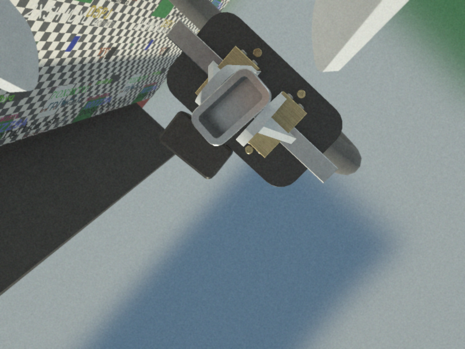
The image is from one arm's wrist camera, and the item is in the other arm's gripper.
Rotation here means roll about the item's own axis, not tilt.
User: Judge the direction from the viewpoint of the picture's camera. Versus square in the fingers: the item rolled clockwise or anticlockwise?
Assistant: clockwise
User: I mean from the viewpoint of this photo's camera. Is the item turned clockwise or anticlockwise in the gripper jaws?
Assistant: clockwise
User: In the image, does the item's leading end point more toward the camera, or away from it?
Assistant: toward
